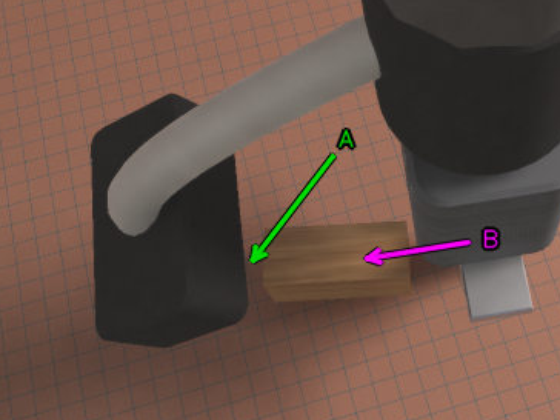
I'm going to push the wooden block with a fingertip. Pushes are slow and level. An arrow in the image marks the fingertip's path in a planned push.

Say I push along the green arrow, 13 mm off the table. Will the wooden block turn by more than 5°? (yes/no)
yes
